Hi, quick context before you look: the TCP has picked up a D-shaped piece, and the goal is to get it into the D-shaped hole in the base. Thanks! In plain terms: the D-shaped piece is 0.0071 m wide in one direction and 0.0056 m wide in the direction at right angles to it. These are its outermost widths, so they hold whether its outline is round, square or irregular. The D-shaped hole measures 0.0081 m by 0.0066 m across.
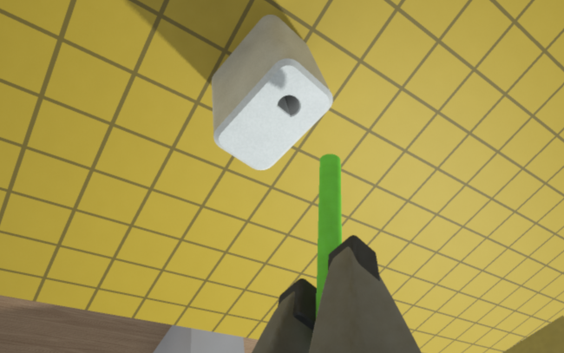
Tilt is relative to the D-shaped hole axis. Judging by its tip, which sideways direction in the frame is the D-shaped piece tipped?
Right
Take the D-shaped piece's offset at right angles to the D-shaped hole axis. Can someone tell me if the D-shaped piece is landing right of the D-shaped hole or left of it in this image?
It's landing right of it.
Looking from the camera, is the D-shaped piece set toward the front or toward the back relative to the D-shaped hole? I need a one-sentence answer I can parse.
It is set toward the back.
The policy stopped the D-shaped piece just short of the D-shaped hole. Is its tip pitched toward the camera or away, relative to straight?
Its tip is pitched toward the camera.
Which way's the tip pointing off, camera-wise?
Toward the camera.
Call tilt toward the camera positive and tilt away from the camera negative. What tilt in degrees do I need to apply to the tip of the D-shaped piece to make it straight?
-10°
